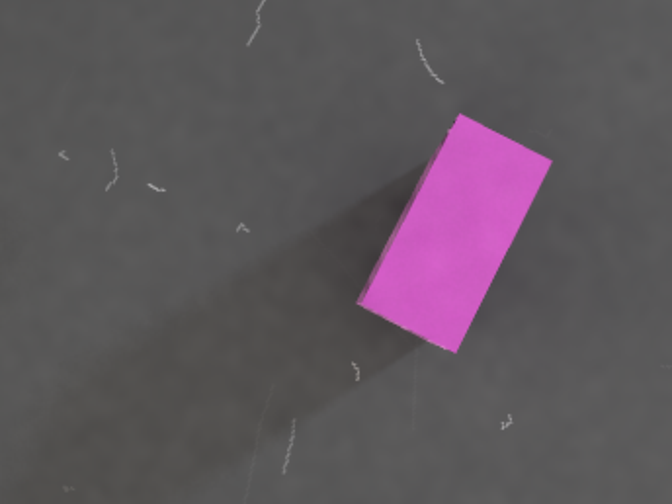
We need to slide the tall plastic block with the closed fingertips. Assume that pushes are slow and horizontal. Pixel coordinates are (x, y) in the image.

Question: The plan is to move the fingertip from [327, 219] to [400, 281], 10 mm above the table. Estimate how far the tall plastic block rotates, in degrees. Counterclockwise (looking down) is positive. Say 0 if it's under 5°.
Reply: 32
